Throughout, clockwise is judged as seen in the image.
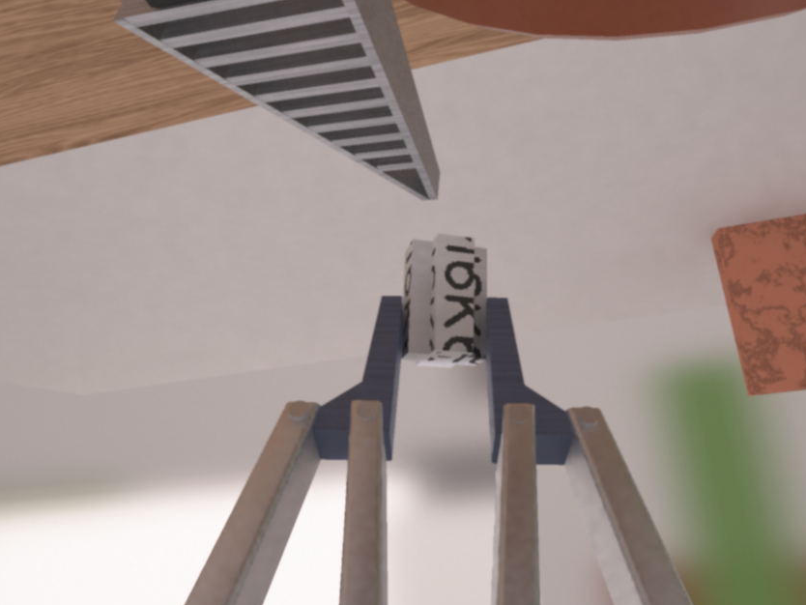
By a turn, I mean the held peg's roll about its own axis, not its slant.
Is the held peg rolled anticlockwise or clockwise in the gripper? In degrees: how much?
15° clockwise

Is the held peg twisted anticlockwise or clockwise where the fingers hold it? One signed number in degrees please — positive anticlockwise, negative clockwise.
-15
